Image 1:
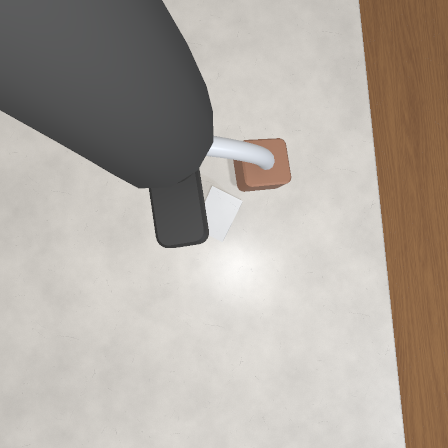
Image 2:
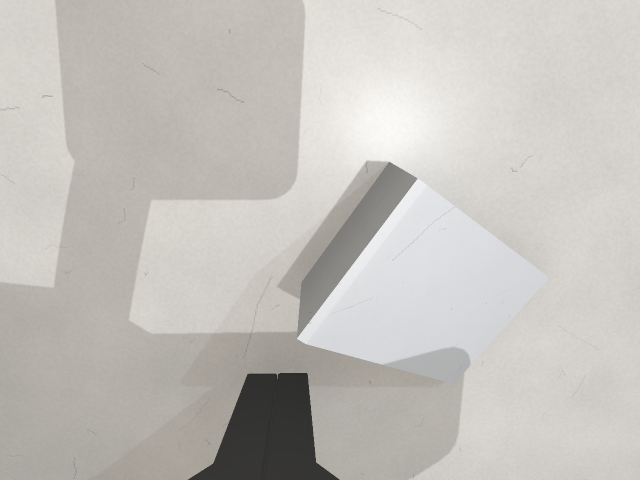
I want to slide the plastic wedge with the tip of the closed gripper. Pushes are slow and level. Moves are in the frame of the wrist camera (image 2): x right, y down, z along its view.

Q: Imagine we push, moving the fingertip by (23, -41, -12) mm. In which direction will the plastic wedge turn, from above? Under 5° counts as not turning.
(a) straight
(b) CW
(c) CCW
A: b
